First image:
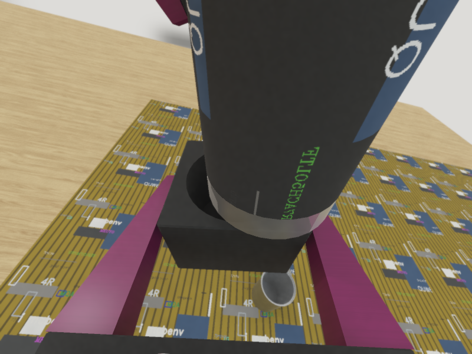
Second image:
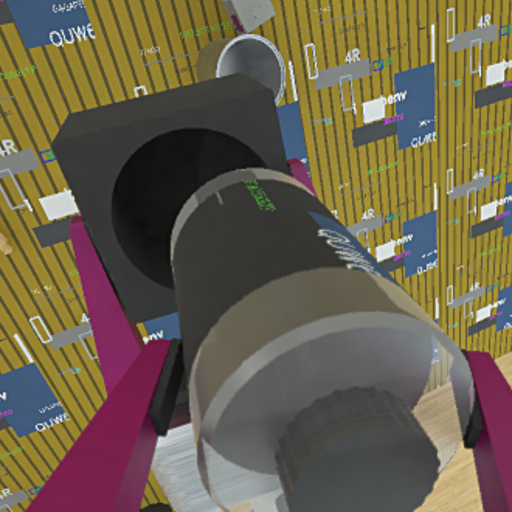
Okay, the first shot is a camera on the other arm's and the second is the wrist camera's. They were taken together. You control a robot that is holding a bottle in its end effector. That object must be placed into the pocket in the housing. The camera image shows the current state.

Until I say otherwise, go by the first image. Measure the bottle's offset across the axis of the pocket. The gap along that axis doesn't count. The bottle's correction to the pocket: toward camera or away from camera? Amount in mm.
Away from camera, 12.3 mm.
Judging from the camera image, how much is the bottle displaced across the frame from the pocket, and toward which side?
16.6 mm toward the right
